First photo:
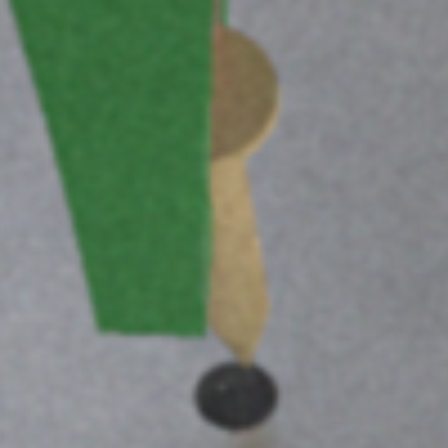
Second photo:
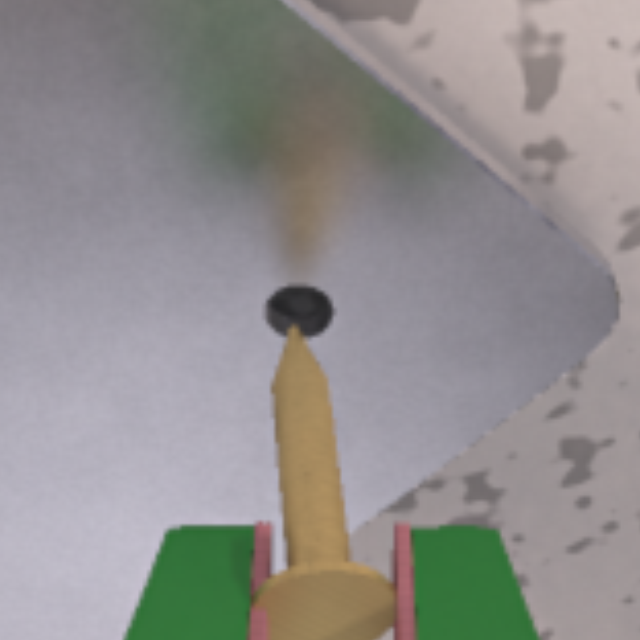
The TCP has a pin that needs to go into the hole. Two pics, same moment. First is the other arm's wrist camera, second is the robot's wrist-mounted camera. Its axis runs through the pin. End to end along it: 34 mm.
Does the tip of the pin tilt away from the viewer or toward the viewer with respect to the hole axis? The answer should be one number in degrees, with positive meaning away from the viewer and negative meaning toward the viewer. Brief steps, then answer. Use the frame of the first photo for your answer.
If it were straight, the pin would be seen about 36° from end-on
It's seen about 32° from end-on
Its tail end leans 36 - 32 = 4° toward the viewer, so its tip points away from the viewer
Answer: 4

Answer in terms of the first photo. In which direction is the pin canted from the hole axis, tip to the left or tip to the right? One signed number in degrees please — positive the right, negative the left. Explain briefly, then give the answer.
Tip at (247, 362)
20 mm back along its center line: (217, 215)
If it were straight, that would be at (236, 197)
The difference has a component of 19.6 px to the left
At about 13.92 px/mm, that's 19.6 / 13.92 = 1.4 mm
Its tail end leans asin(1.4 / 20) = 4° that way, so its tip points to the right
Answer: 4

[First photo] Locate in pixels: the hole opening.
(236, 395)

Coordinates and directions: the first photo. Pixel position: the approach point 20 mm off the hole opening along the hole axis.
(224, 236)

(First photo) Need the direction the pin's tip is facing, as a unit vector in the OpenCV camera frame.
[0.04, 0.35, 0.93]

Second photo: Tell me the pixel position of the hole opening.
(299, 312)

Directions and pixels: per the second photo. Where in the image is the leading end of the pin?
(293, 328)

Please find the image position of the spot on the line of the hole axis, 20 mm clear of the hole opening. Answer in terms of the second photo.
(297, 451)

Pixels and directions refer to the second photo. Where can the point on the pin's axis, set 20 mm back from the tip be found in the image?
(310, 484)

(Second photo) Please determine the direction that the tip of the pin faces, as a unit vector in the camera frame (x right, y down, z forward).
[-0.06, -0.52, 0.85]

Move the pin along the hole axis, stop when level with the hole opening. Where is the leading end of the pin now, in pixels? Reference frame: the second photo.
(294, 304)

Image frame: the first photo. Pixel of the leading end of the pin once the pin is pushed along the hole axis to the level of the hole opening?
(249, 391)

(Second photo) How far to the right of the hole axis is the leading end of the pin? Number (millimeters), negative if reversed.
-0.5

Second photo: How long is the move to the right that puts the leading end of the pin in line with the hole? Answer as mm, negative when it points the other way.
0.5
